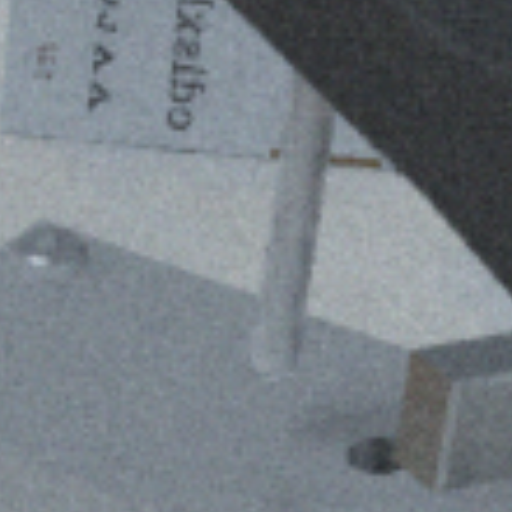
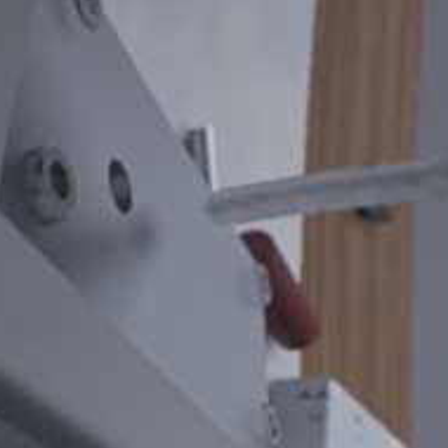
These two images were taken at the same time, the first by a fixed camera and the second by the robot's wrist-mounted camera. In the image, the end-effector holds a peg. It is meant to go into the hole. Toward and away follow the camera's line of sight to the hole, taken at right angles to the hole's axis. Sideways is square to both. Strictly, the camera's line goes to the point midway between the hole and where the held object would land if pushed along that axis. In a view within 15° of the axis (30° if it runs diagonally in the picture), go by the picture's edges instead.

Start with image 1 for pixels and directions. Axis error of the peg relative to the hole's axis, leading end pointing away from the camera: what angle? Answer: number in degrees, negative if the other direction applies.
-5
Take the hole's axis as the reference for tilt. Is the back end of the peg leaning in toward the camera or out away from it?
away
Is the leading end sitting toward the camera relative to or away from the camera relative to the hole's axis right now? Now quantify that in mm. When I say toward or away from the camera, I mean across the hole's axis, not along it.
away, 4.2 mm
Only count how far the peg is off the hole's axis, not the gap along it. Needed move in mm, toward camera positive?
4.2 mm
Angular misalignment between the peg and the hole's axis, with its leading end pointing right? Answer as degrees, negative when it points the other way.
-8
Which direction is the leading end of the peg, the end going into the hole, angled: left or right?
left
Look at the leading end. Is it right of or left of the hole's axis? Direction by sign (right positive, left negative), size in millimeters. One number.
-9.1
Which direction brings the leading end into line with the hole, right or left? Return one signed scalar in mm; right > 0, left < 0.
9.1
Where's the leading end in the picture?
(271, 378)
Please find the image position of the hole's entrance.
(379, 456)
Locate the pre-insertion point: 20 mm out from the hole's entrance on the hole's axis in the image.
(379, 251)
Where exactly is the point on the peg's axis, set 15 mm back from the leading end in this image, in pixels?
(295, 218)
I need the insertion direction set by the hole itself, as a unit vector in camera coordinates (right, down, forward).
[0.02, 0.82, 0.57]
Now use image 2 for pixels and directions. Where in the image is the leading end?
(204, 211)
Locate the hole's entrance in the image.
(120, 186)
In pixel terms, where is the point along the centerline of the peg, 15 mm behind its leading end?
(340, 189)
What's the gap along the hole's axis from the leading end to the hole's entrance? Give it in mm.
5.2 mm
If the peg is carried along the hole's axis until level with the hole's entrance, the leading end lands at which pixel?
(159, 224)
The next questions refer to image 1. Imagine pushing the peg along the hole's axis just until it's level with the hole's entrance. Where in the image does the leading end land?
(272, 430)
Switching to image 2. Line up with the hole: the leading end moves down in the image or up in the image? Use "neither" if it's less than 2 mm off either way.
up
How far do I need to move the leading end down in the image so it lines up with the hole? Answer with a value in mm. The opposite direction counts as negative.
-5.0
